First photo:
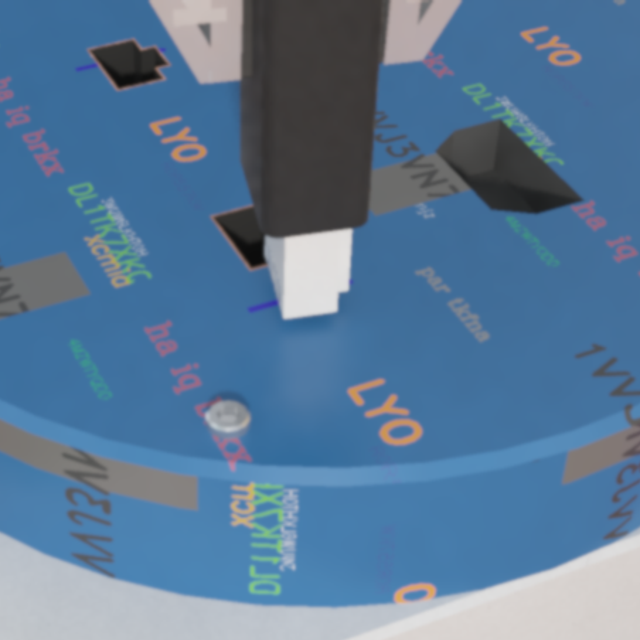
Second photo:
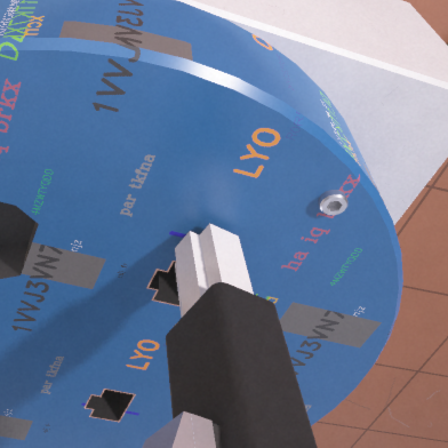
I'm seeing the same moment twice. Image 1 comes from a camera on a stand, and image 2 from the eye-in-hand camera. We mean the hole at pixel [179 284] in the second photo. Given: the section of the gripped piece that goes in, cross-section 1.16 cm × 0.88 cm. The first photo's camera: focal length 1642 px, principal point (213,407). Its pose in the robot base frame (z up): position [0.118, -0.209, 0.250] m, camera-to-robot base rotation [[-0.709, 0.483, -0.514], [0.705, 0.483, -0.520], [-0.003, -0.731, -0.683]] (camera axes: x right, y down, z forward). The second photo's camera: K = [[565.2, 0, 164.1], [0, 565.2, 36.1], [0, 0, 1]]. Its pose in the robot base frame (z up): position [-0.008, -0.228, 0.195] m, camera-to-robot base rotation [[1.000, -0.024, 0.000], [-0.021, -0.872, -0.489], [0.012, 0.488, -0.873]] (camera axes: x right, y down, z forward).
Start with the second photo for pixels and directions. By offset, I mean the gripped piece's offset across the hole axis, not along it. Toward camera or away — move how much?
12 mm away from the camera.
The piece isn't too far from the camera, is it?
No, it isn't.
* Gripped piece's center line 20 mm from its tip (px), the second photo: (224,348)
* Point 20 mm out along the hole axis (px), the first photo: (258,104)
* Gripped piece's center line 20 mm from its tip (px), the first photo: (304,158)
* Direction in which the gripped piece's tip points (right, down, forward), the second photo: [-0.08, -0.44, 0.89]
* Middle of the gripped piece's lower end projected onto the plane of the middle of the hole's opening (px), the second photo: (205,241)
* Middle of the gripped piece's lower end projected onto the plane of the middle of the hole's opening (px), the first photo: (299,294)
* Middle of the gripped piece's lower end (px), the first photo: (300,284)
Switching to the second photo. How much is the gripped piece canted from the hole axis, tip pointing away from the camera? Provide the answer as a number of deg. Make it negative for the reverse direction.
+3
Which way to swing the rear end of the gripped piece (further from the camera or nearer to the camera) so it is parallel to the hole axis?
Further
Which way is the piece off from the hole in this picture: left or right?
right
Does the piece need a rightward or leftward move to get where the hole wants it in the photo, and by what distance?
Leftward, 6 mm
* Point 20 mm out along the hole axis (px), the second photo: (184,386)
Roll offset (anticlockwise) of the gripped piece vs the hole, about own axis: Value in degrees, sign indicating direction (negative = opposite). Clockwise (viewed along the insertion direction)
-14
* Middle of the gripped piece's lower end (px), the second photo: (206,249)
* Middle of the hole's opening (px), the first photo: (256,235)
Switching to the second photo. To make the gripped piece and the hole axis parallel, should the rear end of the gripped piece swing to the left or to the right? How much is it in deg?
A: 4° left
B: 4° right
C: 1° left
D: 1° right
A
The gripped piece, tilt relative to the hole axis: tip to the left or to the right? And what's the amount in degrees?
4° left
